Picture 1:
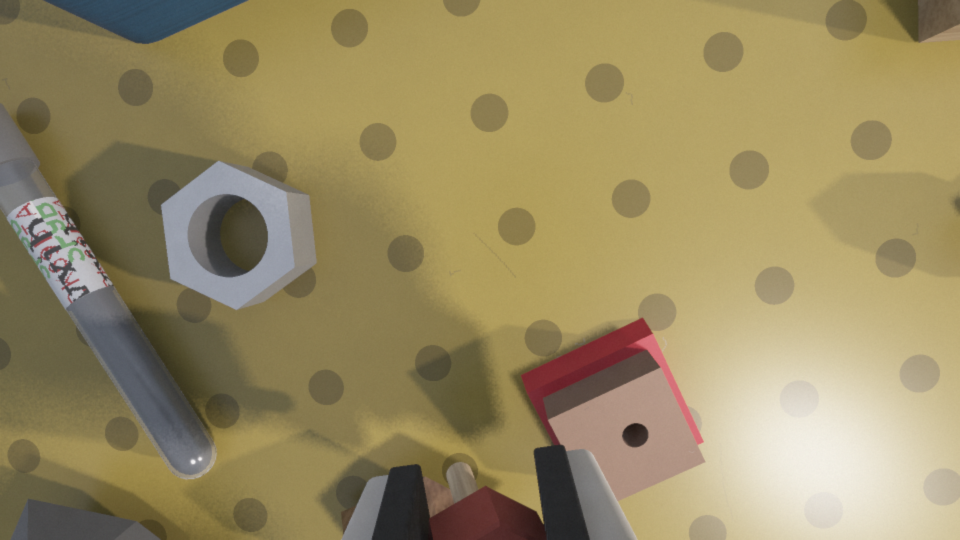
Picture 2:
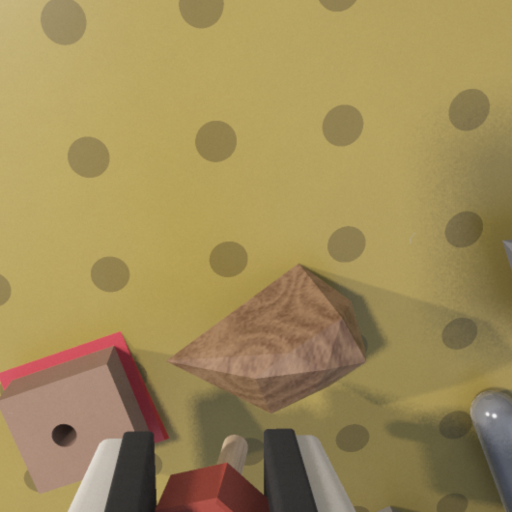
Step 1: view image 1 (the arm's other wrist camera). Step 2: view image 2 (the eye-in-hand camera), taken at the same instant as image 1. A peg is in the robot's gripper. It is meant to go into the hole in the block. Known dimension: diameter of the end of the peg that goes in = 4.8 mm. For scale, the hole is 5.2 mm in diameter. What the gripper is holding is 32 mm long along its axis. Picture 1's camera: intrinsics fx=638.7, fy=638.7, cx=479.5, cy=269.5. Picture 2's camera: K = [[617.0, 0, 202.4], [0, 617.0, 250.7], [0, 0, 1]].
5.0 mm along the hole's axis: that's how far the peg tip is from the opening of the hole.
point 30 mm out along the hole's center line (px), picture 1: (683,529)
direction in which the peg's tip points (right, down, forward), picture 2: [0.20, -0.21, 0.96]
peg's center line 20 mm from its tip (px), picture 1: (479,534)
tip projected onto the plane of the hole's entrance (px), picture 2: (234,432)
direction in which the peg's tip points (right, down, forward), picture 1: [-0.19, -0.19, 0.96]
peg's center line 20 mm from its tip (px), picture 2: (218,506)
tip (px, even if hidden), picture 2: (236,444)
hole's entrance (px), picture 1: (635,435)
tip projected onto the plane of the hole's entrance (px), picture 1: (459,459)
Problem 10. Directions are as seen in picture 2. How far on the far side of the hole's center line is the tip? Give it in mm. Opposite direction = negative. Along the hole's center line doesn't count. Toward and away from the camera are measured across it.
-6.6
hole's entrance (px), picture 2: (64,435)
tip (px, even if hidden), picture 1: (458,472)
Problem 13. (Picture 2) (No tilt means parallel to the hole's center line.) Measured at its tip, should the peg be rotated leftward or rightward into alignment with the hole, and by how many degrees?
Leftward, 11°
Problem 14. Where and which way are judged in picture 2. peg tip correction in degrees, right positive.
-11
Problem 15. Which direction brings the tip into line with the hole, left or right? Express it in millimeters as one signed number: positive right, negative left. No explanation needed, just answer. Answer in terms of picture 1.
34.6
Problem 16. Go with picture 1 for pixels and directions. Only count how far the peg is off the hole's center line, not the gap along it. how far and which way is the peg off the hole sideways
34.6 mm left
